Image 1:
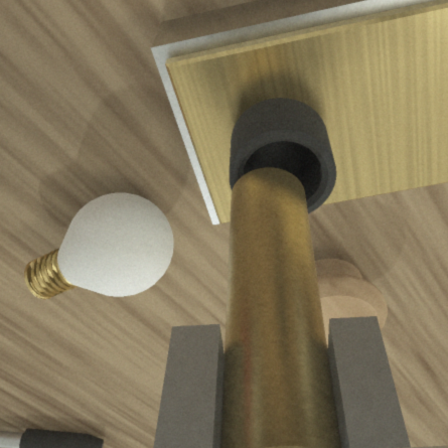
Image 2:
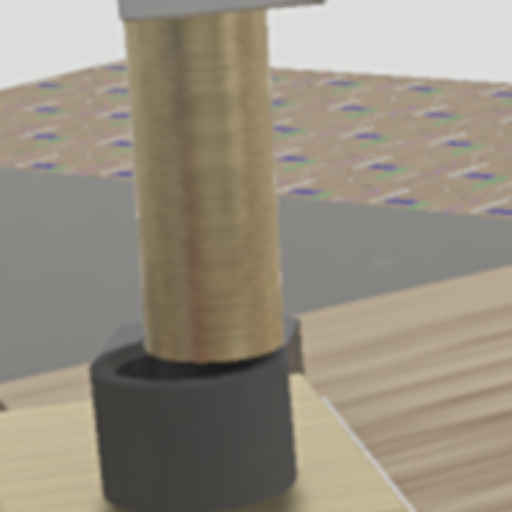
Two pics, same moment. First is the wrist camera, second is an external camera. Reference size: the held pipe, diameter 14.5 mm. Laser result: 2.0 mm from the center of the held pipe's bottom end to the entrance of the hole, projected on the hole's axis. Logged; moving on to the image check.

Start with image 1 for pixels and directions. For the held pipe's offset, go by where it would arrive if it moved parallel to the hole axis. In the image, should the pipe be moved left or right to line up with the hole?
Right
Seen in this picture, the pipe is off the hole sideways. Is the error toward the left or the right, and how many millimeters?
Toward the left, 3.1 mm
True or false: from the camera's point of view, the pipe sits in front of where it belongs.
False
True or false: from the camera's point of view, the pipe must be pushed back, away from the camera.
False
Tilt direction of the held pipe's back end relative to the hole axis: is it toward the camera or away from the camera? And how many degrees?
Away, 2 degrees
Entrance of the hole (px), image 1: [282, 179]
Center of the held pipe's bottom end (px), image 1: [268, 198]
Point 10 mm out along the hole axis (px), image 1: [285, 210]
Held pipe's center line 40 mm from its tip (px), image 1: [277, 380]
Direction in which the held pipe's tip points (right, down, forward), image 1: [-0.03, -0.64, 0.77]
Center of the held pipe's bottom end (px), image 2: [214, 343]
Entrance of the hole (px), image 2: [187, 356]
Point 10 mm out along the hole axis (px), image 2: [178, 264]
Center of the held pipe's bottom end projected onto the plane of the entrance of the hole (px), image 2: [216, 361]
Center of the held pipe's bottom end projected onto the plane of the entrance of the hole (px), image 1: [267, 192]
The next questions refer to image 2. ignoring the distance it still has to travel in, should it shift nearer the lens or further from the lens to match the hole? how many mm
further from the lens, 3.1 mm
